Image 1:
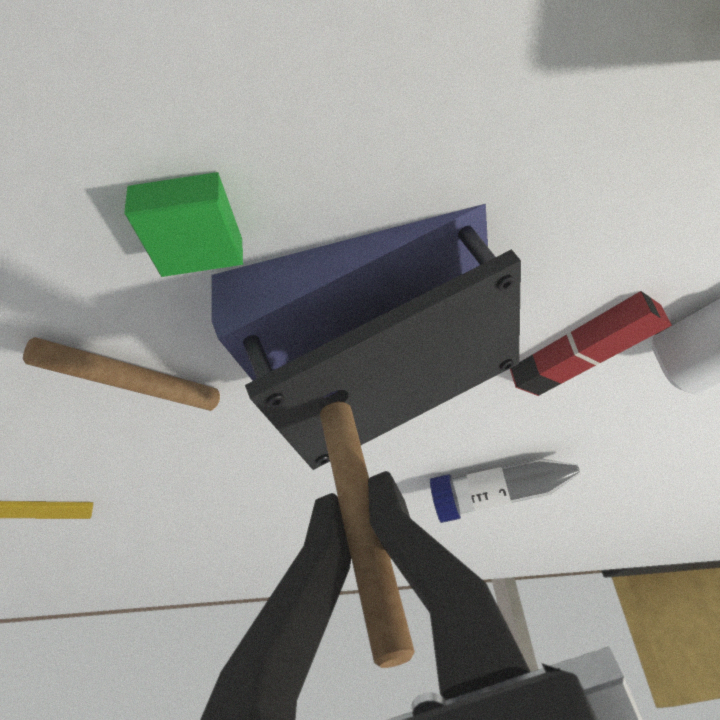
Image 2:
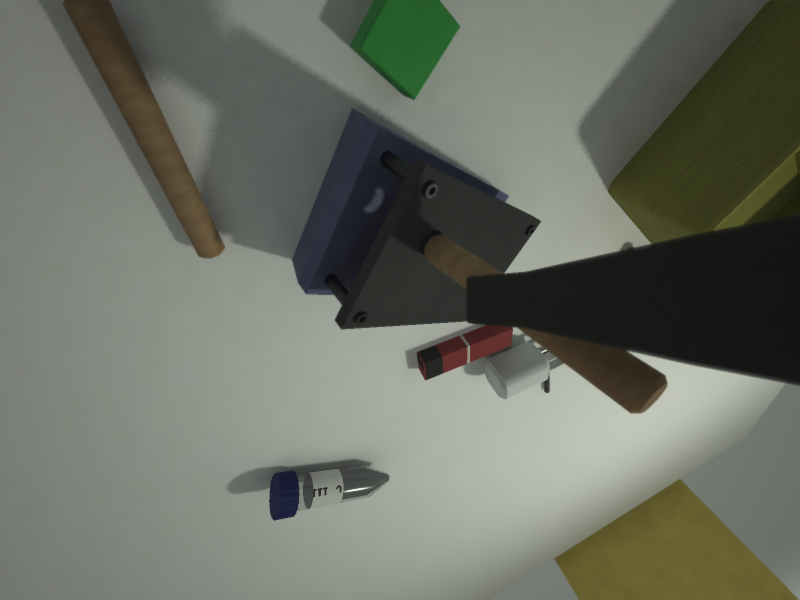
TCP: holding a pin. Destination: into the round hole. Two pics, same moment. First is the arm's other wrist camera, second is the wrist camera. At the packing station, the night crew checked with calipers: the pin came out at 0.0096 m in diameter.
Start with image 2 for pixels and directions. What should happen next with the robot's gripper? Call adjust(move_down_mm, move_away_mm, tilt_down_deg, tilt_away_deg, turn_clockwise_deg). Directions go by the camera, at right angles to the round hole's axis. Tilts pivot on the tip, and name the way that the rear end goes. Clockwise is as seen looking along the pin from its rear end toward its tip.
adjust(-0.4, 0.8, 4, 11, 0)
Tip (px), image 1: (334, 409)
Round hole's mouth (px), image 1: (333, 400)
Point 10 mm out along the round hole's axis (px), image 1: (346, 426)
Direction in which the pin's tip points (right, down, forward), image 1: [-0.22, -0.74, 0.63]
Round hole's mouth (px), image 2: (430, 242)
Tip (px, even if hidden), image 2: (434, 247)
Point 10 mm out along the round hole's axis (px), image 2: (450, 258)
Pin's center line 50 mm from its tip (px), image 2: (558, 332)
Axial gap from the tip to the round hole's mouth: 2.8 mm
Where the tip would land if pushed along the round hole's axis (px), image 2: (429, 242)
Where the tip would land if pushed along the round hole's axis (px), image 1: (331, 401)
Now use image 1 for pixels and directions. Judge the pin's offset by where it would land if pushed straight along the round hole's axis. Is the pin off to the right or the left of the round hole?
It's off to the left.
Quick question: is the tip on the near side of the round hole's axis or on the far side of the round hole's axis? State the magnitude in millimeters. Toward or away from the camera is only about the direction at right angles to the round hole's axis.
Far side, 0.2 mm
